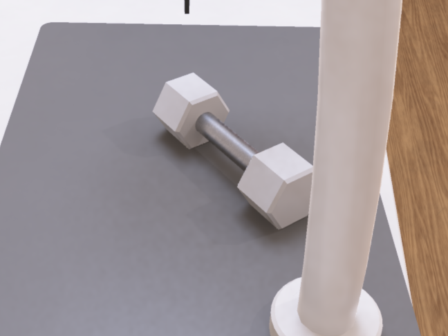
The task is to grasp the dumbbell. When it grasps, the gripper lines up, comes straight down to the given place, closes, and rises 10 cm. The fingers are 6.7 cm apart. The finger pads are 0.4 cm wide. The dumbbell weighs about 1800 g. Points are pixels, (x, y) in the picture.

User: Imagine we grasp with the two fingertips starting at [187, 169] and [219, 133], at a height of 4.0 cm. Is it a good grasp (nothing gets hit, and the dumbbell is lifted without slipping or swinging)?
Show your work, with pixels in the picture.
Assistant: Way in: a finger hits the dumbbell at [223, 129].
Answer: No.
